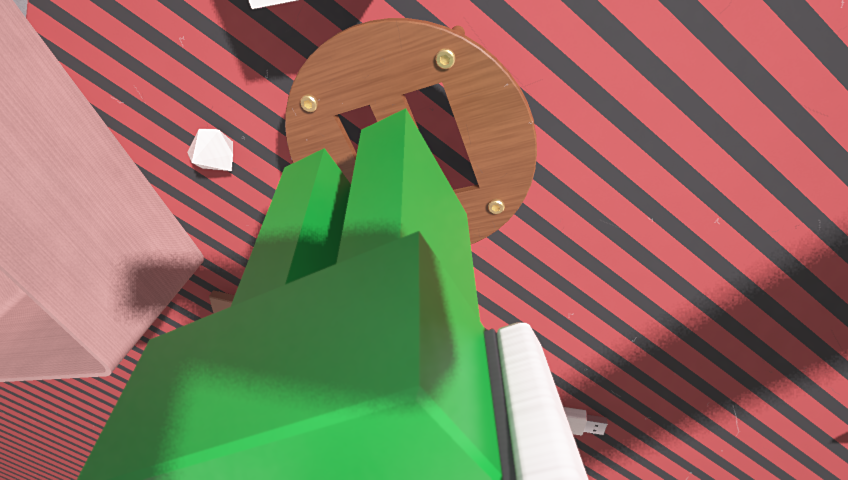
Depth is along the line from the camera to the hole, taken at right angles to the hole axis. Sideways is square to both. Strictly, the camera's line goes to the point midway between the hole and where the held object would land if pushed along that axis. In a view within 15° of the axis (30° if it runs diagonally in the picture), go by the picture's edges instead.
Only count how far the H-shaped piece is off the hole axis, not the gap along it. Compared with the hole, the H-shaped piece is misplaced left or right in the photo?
Left
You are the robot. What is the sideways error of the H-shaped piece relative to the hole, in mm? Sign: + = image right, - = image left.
-3 mm
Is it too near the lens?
Yes
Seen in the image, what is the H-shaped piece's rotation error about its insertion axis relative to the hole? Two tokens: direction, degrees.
anticlockwise 5.8
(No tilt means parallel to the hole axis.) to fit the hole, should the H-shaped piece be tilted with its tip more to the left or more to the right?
right
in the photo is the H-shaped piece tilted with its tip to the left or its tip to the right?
left
